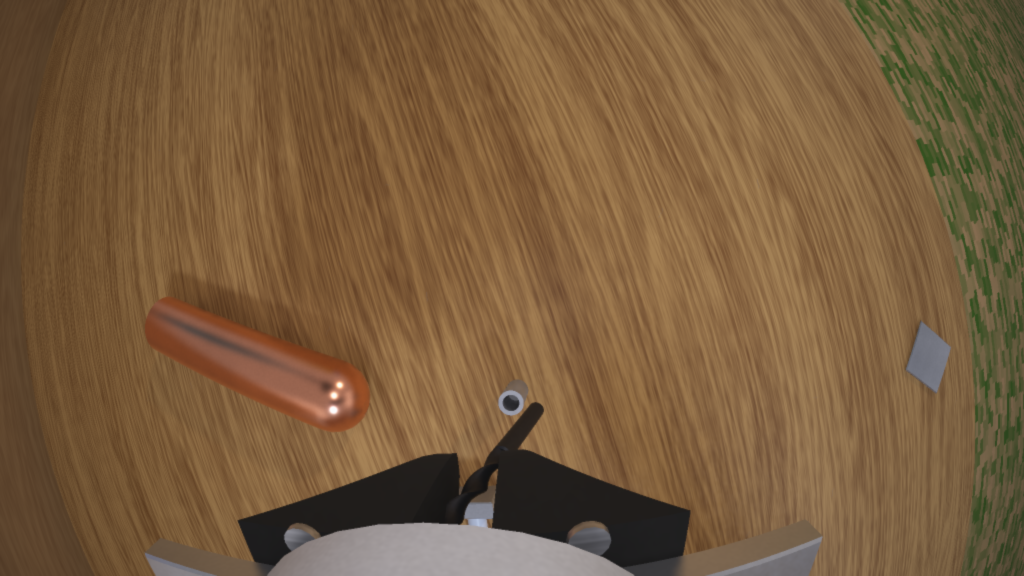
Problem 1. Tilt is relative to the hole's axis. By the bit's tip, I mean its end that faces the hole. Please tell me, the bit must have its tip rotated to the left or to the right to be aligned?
To the left.
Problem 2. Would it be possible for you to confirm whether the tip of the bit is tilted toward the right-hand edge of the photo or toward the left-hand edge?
It is tilted toward the right-hand edge.
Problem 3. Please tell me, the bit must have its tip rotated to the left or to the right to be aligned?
To the left.
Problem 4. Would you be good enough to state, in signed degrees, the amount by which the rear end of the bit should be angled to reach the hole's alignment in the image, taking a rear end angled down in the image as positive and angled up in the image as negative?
-9°
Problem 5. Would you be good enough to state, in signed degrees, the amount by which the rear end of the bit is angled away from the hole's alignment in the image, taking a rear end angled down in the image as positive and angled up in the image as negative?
+9°
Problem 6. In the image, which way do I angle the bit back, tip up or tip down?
Tip down
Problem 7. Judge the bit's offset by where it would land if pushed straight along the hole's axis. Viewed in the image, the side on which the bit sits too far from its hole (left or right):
Right
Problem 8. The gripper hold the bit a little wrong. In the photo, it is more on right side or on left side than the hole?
Right side
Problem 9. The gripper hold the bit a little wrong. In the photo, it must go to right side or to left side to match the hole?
Left side
